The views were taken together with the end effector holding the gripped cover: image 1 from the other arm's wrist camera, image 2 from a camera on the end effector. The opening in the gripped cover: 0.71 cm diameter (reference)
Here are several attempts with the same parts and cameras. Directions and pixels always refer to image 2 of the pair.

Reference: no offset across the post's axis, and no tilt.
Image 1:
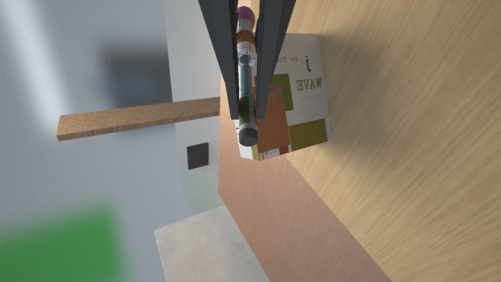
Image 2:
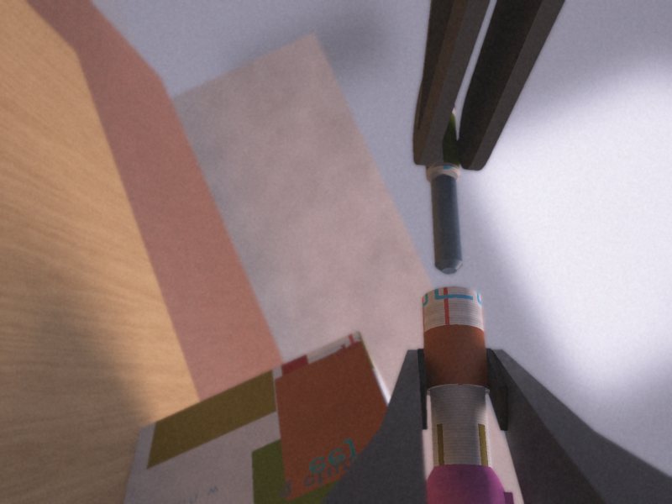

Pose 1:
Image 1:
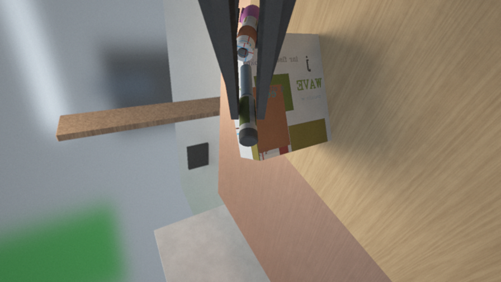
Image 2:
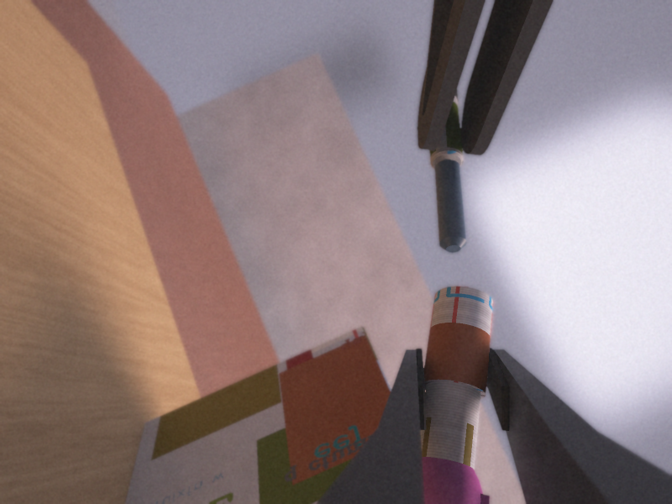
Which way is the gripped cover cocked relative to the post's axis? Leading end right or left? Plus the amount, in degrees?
9.9° right

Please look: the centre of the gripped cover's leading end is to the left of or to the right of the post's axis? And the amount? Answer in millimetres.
1.4 mm right
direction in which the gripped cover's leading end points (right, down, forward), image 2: [0.21, -0.85, 0.48]
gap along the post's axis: 12.9 mm

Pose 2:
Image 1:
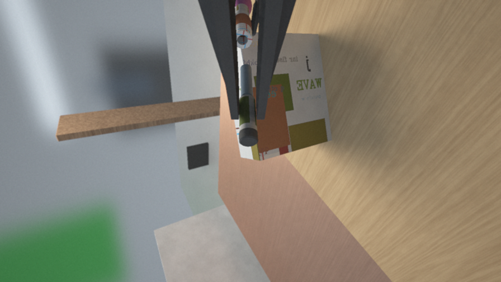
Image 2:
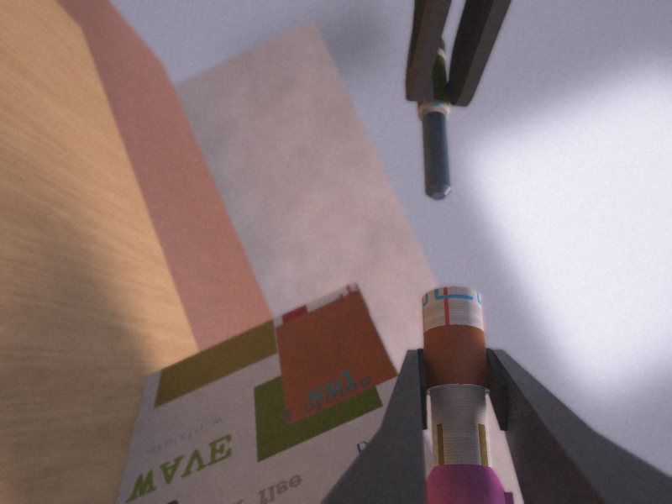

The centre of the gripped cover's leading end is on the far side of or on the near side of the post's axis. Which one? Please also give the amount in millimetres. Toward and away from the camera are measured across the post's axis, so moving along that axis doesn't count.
0.5 mm to the far side

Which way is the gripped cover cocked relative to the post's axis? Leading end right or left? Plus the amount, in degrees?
0.0°

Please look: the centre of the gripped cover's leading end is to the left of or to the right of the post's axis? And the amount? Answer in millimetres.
1.4 mm right
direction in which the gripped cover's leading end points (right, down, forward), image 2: [0.04, -0.88, 0.48]
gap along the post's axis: 26.7 mm

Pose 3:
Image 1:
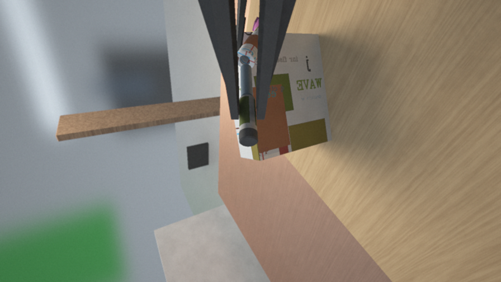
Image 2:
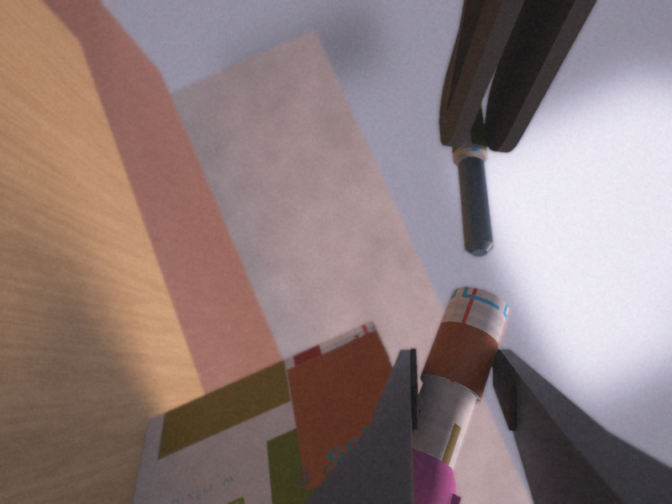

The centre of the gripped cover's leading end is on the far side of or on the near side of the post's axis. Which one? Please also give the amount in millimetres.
3.3 mm to the far side

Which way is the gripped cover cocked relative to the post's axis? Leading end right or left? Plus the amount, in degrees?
21.6° right

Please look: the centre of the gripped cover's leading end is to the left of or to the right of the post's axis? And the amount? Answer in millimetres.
0.8 mm left
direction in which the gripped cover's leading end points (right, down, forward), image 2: [0.41, -0.82, 0.41]
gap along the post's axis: 10.2 mm

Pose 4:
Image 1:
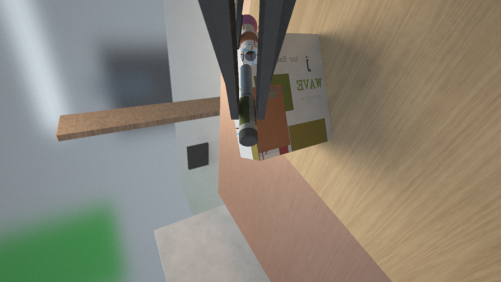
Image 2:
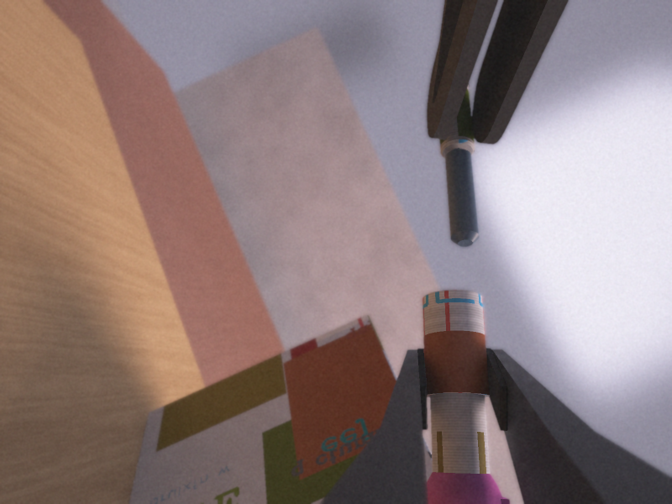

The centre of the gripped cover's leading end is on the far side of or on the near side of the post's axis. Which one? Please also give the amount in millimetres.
0.9 mm to the far side

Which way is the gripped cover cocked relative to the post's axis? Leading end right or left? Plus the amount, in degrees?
1.0° right

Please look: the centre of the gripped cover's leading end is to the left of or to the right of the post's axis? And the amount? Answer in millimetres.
3.7 mm left
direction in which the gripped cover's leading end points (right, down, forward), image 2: [0.02, -0.94, 0.35]
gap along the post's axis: 12.5 mm
